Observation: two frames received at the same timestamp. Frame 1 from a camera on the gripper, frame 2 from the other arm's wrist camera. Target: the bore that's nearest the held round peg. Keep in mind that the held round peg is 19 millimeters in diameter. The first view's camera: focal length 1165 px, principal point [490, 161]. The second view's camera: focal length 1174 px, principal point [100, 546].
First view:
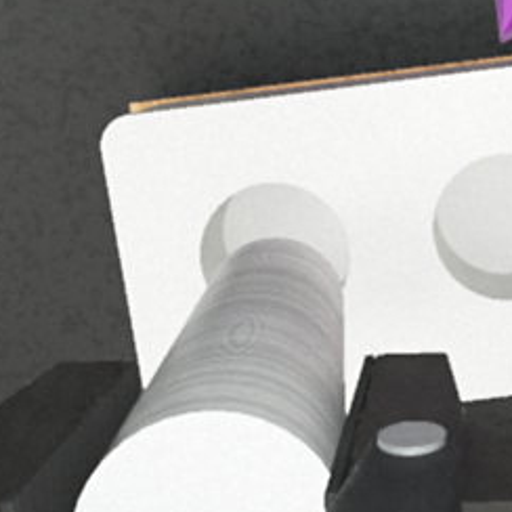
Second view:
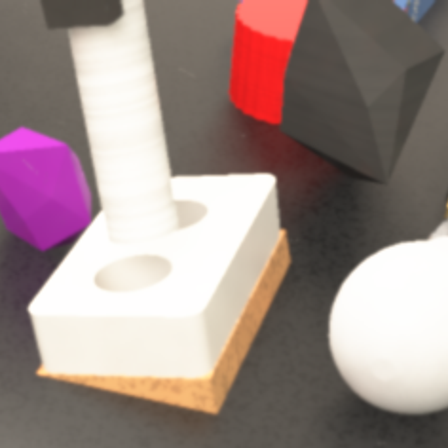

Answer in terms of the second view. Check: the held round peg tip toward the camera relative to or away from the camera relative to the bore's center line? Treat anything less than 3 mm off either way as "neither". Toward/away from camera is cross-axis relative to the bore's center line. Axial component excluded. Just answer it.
neither
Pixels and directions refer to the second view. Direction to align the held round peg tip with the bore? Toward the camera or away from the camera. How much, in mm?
Away, 1 mm
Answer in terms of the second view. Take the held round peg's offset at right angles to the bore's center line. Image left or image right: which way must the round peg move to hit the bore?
Image left
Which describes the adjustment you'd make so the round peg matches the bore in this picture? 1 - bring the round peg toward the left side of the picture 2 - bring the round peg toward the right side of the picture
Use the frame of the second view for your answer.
1
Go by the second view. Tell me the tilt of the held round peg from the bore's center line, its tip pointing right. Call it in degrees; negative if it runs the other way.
0
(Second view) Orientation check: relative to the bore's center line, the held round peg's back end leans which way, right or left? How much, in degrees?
0°
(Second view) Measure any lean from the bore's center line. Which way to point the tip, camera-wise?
Away from the camera.
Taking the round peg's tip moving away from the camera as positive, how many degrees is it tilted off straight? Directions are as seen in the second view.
-8°
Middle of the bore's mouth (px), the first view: [275, 256]
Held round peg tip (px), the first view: [275, 304]
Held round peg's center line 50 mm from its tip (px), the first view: [247, 410]
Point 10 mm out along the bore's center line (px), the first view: [262, 273]
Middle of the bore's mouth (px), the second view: [132, 273]
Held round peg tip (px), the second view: [143, 233]
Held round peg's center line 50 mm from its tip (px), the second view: [108, 33]
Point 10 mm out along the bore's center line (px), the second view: [126, 239]
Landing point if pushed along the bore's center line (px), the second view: [149, 270]
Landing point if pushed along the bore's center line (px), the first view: [288, 284]
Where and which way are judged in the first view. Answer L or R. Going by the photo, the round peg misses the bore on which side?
R
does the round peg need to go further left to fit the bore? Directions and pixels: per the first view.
yes
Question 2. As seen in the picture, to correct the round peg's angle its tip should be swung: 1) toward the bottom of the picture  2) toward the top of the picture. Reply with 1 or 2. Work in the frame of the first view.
2
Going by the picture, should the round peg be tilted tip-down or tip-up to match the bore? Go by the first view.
tip-up
